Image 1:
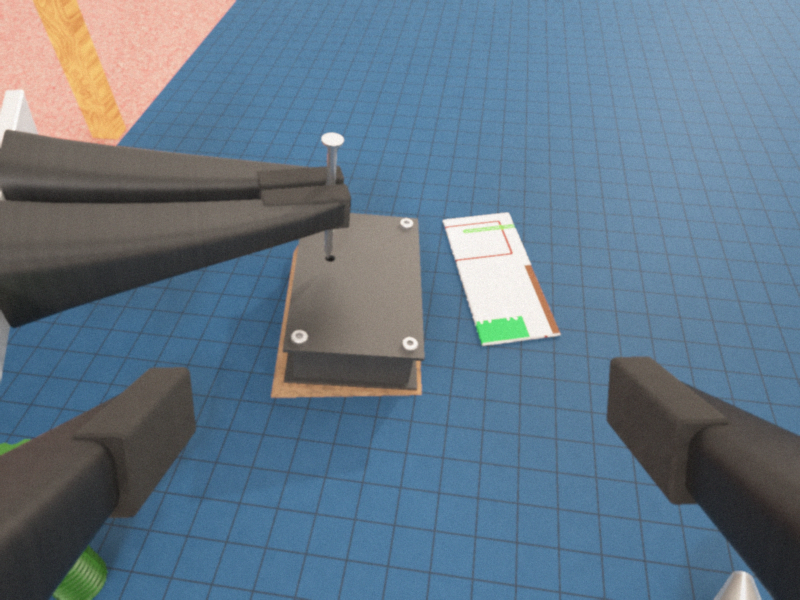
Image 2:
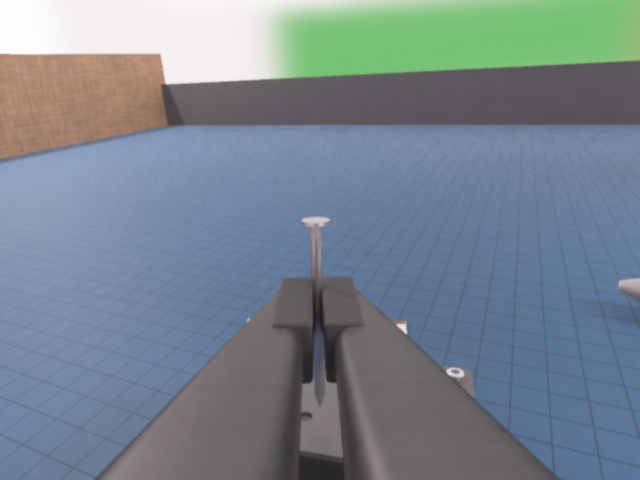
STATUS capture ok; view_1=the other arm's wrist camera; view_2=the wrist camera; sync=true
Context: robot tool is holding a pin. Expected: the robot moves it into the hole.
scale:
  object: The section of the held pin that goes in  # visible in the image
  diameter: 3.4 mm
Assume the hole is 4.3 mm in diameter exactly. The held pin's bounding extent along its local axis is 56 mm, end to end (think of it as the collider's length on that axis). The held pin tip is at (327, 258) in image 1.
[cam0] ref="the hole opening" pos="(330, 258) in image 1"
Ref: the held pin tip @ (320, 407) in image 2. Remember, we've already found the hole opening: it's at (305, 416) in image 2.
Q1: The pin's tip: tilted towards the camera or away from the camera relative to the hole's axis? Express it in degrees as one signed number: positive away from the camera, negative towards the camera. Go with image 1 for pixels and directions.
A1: 0
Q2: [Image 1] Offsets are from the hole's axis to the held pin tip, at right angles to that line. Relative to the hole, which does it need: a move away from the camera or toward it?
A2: away
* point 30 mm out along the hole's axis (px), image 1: (332, 201)
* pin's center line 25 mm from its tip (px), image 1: (329, 210)
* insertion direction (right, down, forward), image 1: [-0.12, 0.68, 0.73]
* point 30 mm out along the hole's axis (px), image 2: (302, 323)
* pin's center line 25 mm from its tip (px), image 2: (318, 328)
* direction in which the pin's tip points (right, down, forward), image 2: [0.02, 0.97, 0.23]
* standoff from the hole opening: 5 mm
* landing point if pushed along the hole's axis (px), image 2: (320, 420)
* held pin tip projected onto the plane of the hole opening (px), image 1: (327, 266)
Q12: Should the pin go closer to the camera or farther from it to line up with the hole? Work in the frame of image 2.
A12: Farther
